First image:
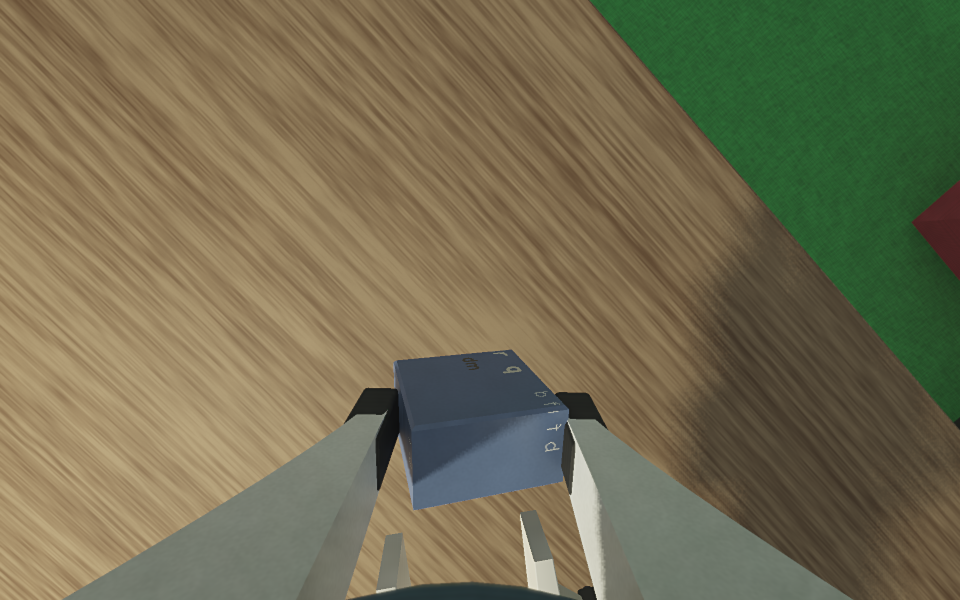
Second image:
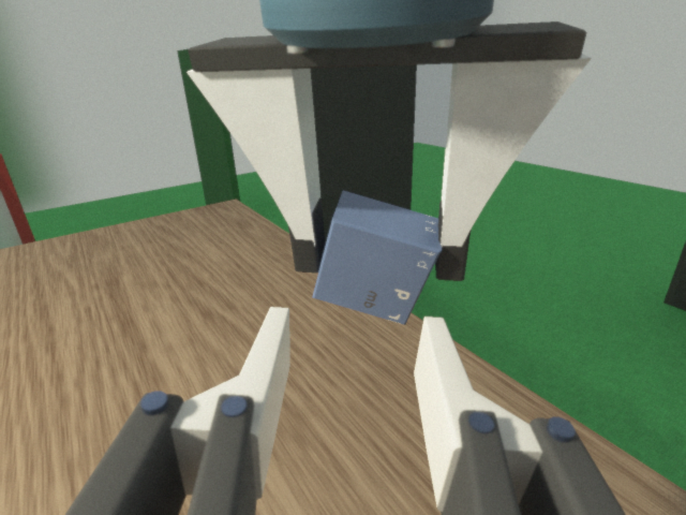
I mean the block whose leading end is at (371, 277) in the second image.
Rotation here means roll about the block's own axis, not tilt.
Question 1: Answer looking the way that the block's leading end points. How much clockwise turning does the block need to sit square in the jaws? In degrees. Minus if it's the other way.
+17
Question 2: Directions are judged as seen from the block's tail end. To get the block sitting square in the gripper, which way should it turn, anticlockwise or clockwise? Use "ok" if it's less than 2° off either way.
clockwise
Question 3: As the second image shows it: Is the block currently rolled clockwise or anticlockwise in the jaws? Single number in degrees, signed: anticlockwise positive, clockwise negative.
-17
